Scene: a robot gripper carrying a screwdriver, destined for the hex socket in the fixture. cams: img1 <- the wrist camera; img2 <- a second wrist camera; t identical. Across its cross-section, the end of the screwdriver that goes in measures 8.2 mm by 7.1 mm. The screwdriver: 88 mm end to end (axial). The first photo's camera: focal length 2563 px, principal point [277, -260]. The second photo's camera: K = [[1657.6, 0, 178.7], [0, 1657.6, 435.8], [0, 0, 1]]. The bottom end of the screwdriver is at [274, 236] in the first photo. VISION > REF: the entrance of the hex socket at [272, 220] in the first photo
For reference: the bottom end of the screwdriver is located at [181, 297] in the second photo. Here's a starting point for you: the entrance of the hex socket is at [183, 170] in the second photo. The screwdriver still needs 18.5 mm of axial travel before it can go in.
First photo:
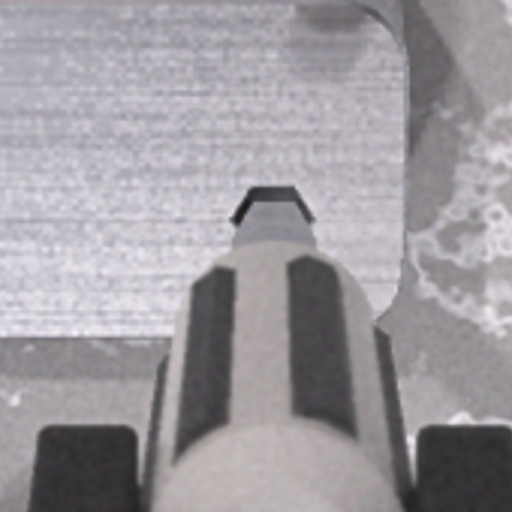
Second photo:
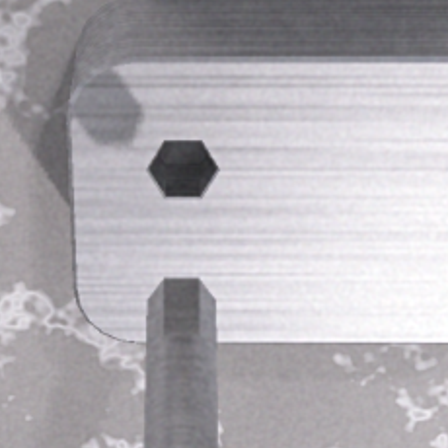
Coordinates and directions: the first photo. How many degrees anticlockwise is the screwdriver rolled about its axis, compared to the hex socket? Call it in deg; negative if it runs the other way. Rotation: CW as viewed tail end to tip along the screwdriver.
0

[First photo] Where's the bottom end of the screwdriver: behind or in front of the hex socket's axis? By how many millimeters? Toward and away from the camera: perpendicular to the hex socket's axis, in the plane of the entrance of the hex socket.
7.9 mm in front

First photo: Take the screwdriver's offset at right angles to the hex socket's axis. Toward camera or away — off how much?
7.9 mm toward the camera.

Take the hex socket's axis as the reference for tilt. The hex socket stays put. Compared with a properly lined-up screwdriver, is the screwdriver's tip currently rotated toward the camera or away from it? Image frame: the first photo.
The tip is rotated 14° away from the camera.

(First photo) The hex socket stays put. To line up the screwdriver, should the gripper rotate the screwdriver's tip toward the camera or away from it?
Rotate the tip 14° toward the camera.

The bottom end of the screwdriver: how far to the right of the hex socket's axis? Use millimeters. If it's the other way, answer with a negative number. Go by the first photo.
0.2
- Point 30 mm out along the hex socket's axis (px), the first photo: [271, 368]
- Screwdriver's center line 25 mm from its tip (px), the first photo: [274, 305]
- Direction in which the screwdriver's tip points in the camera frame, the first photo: [0.00, -0.05, 1.00]
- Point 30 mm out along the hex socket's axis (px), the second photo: [183, 284]
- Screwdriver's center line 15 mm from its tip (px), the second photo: [181, 388]
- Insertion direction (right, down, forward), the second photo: [0.00, -0.55, 0.83]
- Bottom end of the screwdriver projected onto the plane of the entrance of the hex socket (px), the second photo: [181, 227]
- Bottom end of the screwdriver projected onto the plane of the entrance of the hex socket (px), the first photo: [274, 152]

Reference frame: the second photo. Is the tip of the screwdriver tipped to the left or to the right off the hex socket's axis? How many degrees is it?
0°

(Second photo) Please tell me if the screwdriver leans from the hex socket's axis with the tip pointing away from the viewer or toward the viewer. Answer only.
Toward

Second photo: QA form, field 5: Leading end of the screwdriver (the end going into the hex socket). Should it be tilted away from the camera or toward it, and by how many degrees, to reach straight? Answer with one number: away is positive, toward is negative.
14°

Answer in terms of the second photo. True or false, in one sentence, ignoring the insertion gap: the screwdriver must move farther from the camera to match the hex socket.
False, it must not move farther from the camera.

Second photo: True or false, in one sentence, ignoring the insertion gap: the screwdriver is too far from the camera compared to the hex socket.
True, it is too far from the camera.
